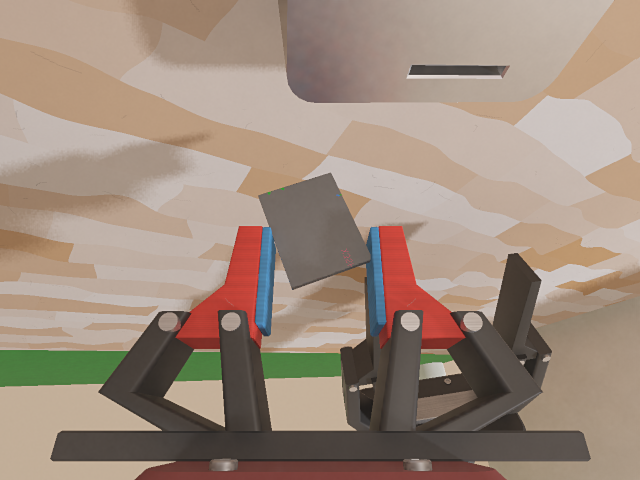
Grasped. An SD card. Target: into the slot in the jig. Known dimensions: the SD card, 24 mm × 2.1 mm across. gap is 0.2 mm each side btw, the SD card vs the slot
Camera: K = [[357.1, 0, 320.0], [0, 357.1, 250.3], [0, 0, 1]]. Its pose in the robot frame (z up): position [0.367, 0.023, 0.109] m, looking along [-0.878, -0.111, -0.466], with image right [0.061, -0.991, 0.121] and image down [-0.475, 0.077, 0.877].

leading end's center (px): [295, 185]
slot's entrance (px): [458, 71]
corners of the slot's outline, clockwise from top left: [412, 66], [507, 67], [501, 76], [409, 76]
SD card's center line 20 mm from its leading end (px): [317, 238]
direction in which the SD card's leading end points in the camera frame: [-0.36, -0.85, 0.39]
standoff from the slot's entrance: 4.0 mm
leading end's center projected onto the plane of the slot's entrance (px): [294, 175]
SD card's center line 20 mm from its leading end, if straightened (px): [301, 240]
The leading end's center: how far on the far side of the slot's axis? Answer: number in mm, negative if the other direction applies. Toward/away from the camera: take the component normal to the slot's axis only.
18.9
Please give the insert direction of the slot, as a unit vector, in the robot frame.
[0.00, 0.00, -1.00]
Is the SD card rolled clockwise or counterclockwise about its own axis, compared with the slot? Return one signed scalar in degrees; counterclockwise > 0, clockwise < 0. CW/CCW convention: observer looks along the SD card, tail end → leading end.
6
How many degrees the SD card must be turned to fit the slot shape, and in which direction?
6° clockwise
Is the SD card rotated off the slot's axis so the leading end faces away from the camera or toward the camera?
toward
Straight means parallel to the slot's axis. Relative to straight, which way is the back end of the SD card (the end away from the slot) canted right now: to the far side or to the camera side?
Far side
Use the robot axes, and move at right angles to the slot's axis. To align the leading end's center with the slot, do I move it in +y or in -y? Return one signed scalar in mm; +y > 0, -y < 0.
-40.4
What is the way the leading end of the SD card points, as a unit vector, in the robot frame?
[0.04, 0.24, -0.97]
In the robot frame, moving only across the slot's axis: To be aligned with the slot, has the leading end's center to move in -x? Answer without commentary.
no
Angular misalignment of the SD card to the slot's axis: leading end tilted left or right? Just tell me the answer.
left
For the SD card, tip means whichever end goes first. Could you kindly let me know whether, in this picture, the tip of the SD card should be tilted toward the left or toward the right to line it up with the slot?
The tip should be tilted toward the right.
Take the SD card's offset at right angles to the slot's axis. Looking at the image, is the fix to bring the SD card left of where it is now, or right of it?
The fix is to bring it right.
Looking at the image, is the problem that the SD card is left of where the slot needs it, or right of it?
It's left of it.
